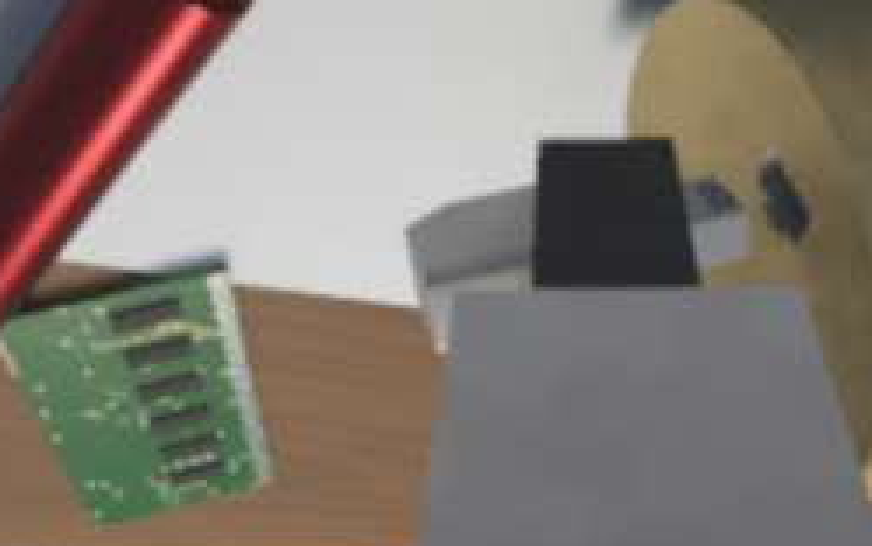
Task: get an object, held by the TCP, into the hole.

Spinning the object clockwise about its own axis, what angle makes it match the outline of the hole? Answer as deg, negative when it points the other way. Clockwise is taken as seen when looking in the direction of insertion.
27.7

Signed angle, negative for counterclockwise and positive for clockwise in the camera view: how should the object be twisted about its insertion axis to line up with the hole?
27.7°

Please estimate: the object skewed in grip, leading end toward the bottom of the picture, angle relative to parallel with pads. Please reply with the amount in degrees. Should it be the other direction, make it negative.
-5.3

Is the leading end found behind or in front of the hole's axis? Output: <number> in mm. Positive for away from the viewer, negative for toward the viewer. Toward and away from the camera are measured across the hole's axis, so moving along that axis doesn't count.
6.0

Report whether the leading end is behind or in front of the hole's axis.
Behind

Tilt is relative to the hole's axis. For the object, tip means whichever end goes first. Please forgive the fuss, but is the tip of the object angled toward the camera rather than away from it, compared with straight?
Yes

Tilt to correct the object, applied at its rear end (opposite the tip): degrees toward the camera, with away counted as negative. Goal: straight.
6.3°

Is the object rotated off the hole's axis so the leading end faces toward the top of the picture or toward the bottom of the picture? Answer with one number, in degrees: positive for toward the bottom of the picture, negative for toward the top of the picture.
-0.5

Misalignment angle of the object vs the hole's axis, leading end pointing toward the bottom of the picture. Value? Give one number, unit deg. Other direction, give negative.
-0.5

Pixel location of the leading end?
(733, 214)

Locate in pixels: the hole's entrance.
(783, 196)

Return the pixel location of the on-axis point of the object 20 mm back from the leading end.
(587, 248)

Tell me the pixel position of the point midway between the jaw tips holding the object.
(604, 229)

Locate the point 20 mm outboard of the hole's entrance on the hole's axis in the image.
(639, 228)

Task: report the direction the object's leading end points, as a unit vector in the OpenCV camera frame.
[0.97, -0.23, 0.13]

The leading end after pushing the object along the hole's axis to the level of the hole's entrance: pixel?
(763, 207)

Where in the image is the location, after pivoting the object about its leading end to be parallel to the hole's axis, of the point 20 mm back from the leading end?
(592, 246)
